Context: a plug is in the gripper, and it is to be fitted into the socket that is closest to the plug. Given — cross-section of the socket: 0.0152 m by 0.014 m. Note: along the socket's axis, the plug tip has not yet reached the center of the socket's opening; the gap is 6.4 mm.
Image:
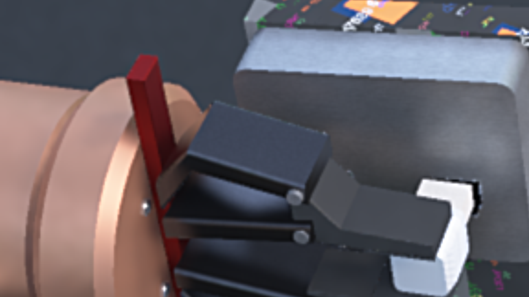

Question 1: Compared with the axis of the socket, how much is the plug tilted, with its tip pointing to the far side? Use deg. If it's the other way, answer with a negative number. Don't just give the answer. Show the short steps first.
Tip at (449, 198)
30 mm back along its center line: (420, 269)
If it were straight, that would be at (425, 267)
The difference has a component of 3.9 px to the far side
At about 2.45 px/mm, that's 3.9 / 2.45 = 1.6 mm
Its tail end leans asin(1.6 / 30) = 3° that way, so its tip points to the near side
So: -3

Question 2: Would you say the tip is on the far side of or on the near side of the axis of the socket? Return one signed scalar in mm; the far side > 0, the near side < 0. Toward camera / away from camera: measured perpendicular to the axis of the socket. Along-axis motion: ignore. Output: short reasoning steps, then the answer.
Tip at (449, 198), socket at (457, 197)
Gap along the axis ≈ 6.4 mm
Pushed straight in, it lands at (454, 184)
Its miss has a component of 11.0 px to the near side
Scale that way ≈ 2.41 px/mm
Offset = 11.0 / 2.41 = 4.6 mm
So: -4.6

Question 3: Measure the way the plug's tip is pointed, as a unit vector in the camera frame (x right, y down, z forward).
[0.26, -0.55, 0.79]

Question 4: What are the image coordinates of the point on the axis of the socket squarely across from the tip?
(452, 211)
